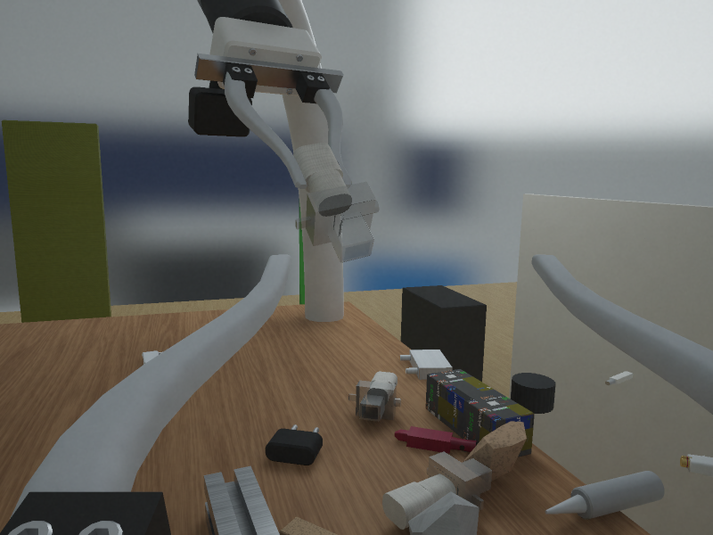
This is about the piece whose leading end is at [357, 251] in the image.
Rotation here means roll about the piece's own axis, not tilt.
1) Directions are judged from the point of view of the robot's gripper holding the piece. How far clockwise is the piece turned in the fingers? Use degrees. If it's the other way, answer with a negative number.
+15
